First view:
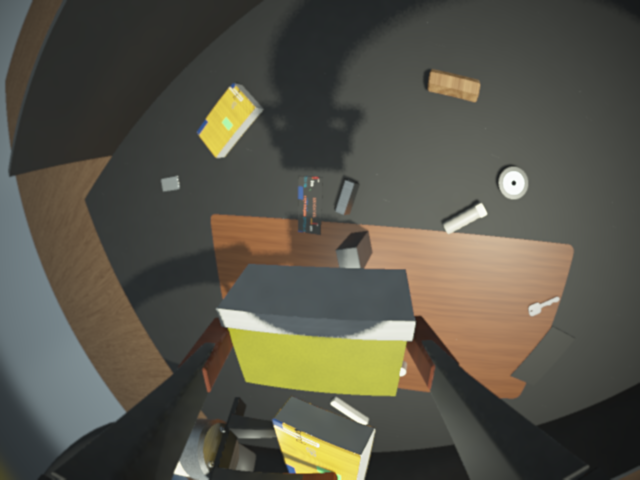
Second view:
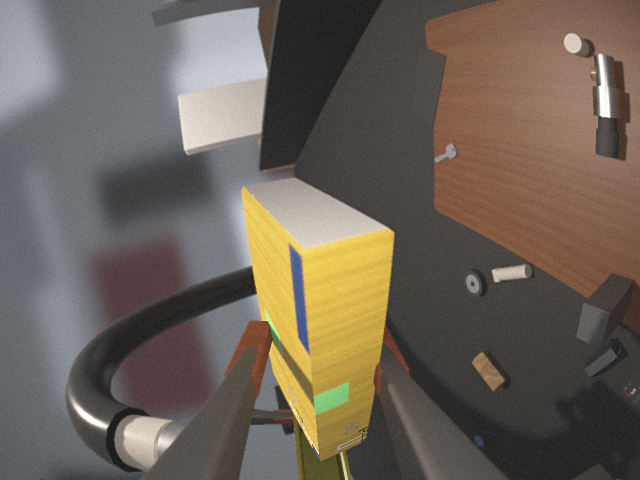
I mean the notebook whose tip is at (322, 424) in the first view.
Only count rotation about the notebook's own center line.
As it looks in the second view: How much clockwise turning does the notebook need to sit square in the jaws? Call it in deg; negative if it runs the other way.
24
